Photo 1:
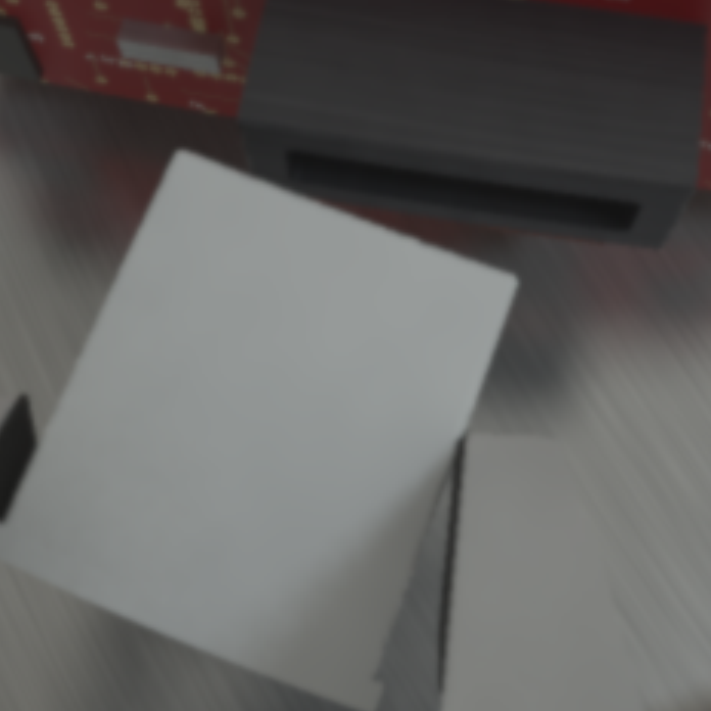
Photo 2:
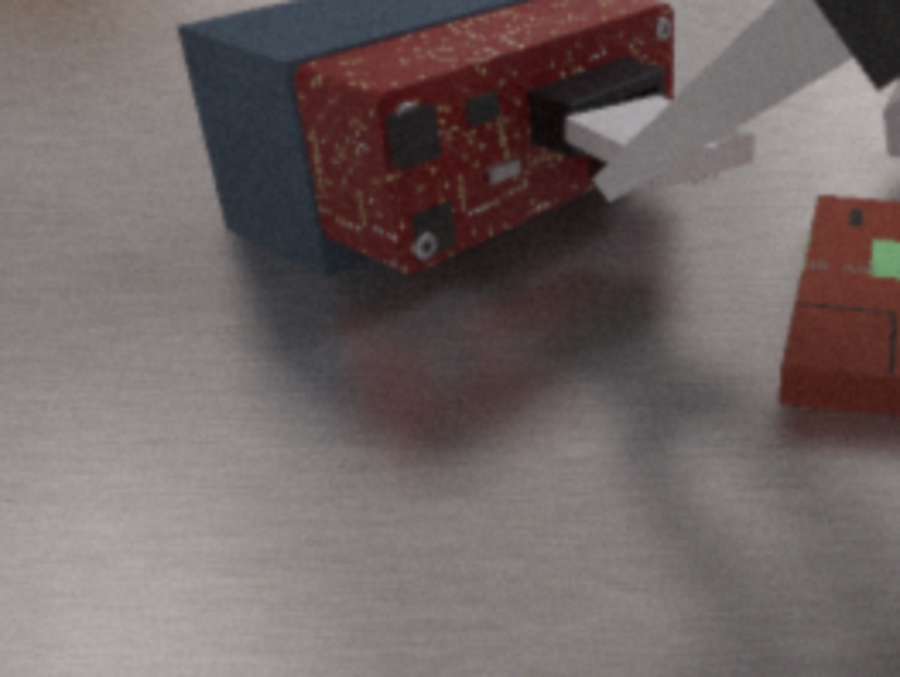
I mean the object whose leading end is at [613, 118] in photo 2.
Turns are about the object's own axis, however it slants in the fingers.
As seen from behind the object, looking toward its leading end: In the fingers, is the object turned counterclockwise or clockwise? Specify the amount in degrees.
7° clockwise
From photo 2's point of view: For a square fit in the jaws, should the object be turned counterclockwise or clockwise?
counterclockwise
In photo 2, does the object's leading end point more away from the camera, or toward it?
away
